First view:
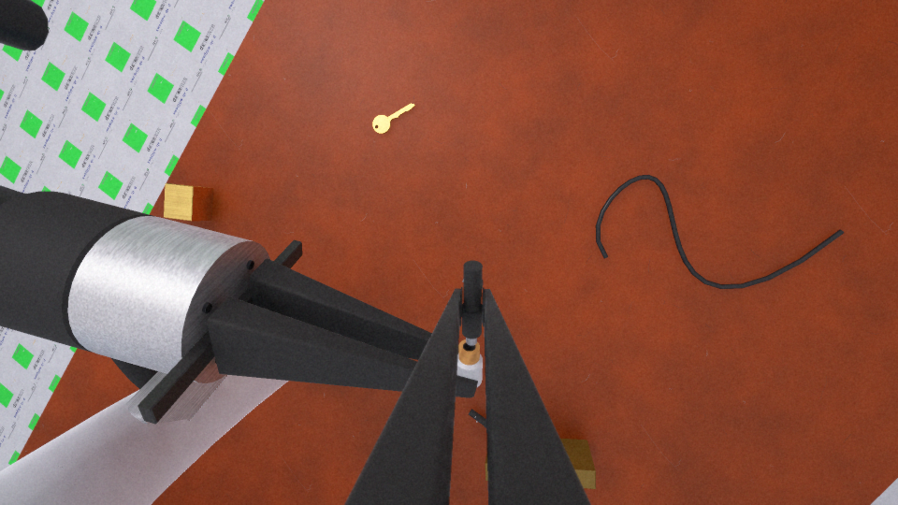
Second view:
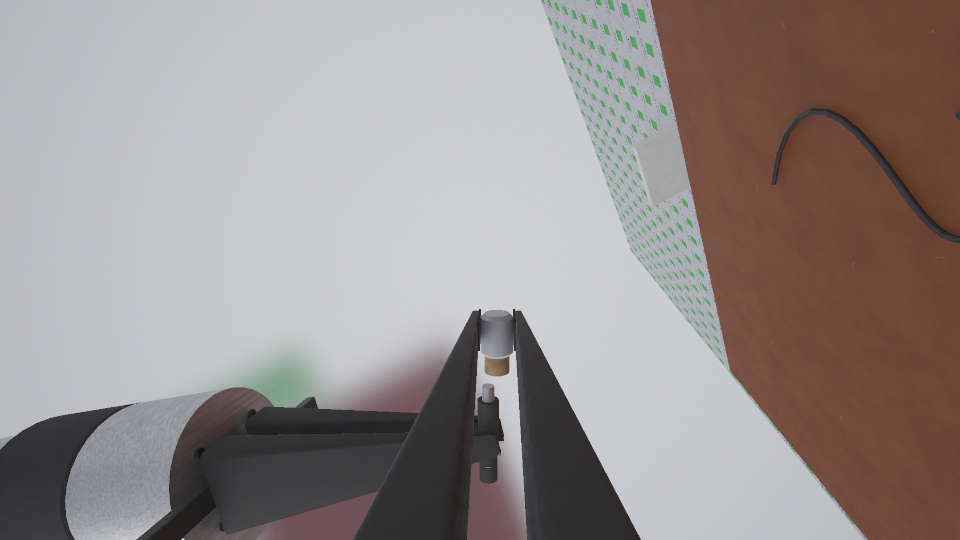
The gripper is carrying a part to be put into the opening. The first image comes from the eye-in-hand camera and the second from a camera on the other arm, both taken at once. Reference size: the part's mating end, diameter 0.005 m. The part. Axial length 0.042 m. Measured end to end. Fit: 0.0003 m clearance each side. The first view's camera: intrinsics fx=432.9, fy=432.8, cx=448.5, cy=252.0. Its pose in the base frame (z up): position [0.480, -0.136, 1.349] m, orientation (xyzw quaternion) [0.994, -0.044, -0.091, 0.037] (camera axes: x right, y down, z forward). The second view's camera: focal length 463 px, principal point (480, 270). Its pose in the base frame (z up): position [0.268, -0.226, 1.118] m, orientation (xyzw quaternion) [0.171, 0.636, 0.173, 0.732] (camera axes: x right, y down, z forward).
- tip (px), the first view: (471, 341)
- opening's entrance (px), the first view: (469, 346)
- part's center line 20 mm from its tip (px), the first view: (472, 307)
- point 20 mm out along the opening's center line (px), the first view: (469, 313)
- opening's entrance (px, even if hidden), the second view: (496, 371)
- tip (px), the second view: (488, 385)
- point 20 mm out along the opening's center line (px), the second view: (496, 417)
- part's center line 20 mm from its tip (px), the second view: (488, 431)
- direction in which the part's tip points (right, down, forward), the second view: [-0.01, -0.98, -0.19]
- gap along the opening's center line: 6.9 mm
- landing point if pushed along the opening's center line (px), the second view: (488, 369)
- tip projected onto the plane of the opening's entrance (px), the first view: (471, 352)
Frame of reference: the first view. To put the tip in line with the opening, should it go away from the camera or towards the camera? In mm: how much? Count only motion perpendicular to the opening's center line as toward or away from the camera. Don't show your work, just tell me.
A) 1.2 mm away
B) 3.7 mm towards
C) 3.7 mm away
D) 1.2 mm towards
C
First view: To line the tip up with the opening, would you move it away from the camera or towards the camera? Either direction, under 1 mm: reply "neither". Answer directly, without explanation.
away
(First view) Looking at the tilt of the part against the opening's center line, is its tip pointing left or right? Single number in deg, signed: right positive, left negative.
0
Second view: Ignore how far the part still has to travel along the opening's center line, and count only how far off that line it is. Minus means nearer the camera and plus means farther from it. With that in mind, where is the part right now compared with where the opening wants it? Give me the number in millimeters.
+1.6 mm
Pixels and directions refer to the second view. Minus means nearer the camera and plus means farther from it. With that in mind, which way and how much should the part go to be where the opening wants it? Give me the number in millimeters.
-1.6 mm
